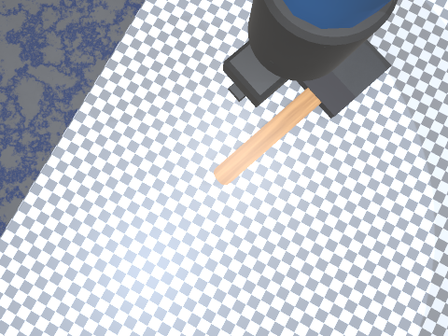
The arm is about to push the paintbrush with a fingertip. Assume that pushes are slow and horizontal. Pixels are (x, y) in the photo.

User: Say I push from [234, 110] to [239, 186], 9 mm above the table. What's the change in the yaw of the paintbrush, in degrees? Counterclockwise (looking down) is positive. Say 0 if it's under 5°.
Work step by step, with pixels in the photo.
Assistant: In the photo, it goes mostly down.
The center of mass is at [312, 96].
The push's line passes left of the center of mass.
Pushing down, left of the center of mass, turns it counterclockwise.
Answer: 13
